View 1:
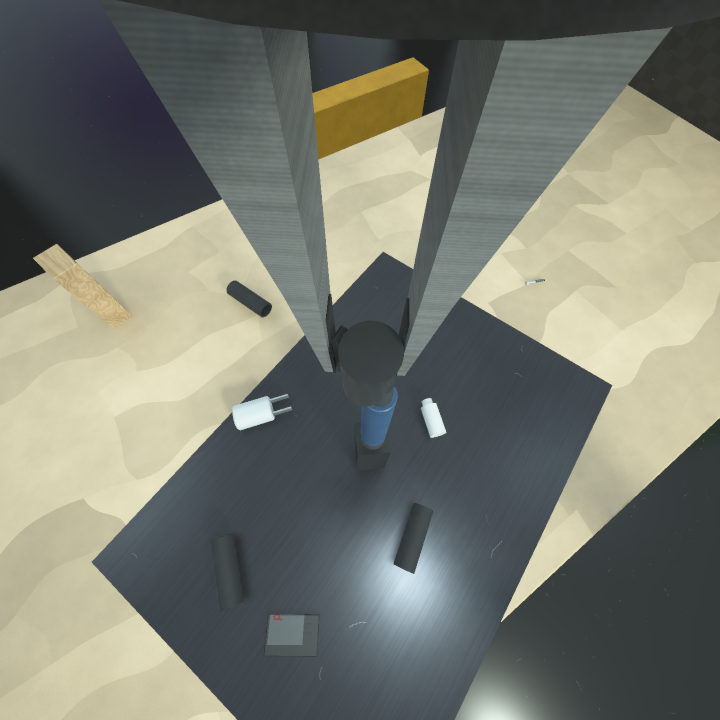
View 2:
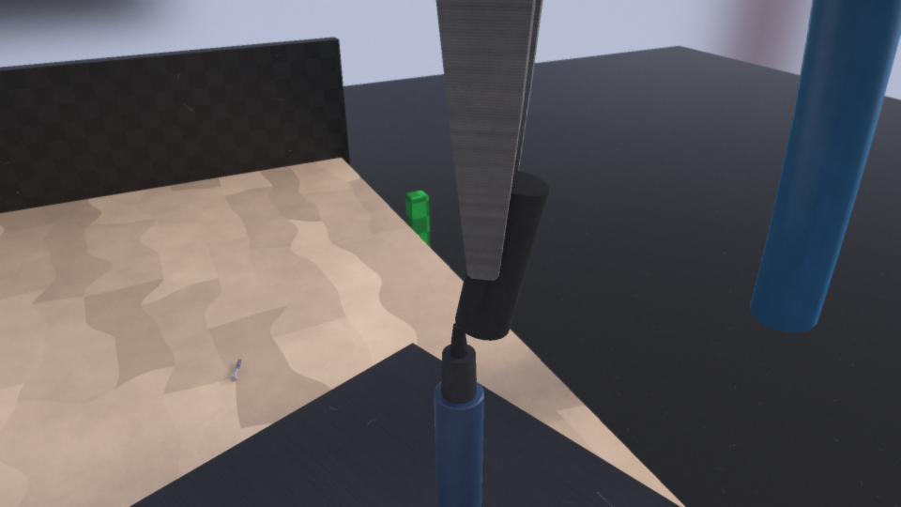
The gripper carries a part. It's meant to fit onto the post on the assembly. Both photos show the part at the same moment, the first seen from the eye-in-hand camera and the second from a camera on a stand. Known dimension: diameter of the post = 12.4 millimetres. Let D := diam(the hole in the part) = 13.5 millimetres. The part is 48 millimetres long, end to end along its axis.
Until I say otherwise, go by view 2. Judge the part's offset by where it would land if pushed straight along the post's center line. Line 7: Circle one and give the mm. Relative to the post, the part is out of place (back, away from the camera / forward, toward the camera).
Forward, toward the camera, 9 mm
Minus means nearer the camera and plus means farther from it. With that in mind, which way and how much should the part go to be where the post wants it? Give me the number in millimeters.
+9 mm
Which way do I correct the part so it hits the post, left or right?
left
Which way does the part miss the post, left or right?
right
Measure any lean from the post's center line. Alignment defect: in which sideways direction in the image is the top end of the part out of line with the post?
Right
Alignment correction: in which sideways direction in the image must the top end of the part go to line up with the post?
Left
